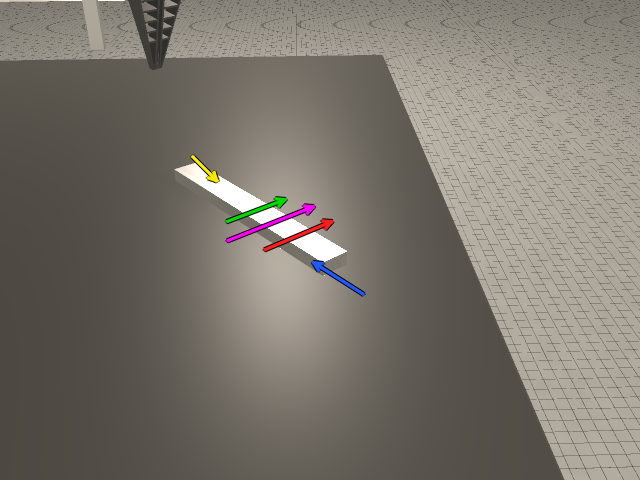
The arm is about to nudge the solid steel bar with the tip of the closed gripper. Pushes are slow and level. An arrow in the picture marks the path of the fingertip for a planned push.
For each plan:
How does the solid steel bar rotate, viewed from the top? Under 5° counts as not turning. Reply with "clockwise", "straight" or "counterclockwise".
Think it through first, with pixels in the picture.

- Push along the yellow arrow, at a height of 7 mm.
Center of mass: (251, 211)
Path: (192, 156) to (216, 180)
Looking along the push, its line passes 3 mm right of the center of mass.
That leaves almost no lever to turn it.
Answer: straight
